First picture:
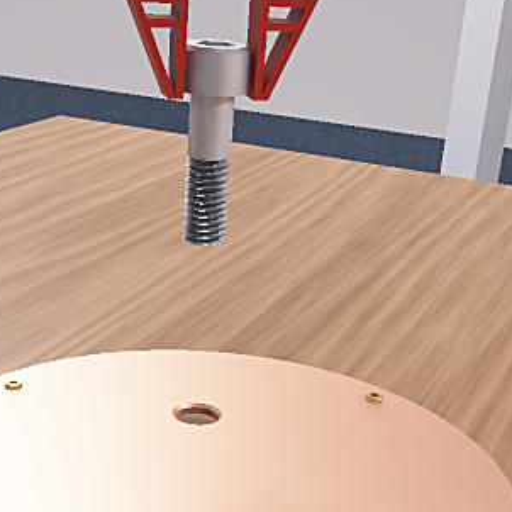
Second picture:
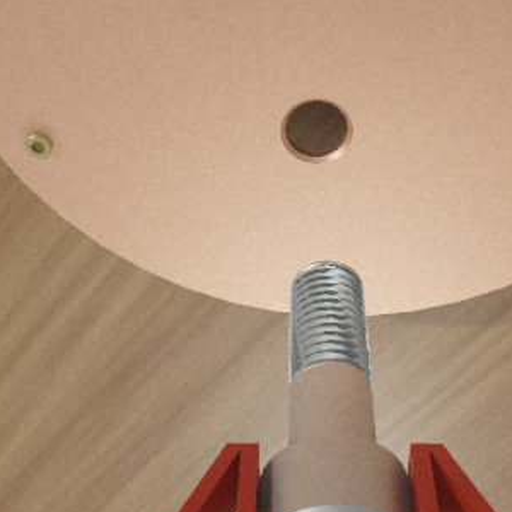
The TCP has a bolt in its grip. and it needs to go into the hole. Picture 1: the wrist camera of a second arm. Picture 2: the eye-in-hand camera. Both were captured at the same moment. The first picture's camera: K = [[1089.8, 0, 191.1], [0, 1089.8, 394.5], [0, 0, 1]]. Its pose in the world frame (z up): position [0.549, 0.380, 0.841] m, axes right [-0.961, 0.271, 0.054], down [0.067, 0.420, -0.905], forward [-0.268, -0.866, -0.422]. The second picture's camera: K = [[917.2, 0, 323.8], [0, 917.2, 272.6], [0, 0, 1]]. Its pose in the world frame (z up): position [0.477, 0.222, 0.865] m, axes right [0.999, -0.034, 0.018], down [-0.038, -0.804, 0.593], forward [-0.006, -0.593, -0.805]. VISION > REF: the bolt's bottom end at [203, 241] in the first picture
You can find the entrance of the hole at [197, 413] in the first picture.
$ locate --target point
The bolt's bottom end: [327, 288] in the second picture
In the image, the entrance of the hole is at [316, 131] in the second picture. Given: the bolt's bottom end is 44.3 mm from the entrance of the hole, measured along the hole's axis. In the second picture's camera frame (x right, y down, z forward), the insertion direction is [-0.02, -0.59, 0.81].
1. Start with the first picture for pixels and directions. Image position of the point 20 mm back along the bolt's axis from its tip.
[209, 154]
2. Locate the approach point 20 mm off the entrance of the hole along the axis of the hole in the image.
[201, 339]
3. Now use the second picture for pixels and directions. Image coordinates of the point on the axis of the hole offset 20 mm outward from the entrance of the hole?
[318, 192]
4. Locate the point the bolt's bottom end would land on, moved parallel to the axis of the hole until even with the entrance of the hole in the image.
[321, 133]
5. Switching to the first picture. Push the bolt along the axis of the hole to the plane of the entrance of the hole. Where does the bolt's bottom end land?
[193, 413]
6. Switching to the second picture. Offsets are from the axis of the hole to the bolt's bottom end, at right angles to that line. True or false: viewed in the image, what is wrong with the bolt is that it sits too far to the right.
True
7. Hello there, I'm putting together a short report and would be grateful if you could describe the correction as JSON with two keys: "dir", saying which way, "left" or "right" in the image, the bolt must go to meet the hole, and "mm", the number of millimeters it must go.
{"dir": "left", "mm": 0.9}
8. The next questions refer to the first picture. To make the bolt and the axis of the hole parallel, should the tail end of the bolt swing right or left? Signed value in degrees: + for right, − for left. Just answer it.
0
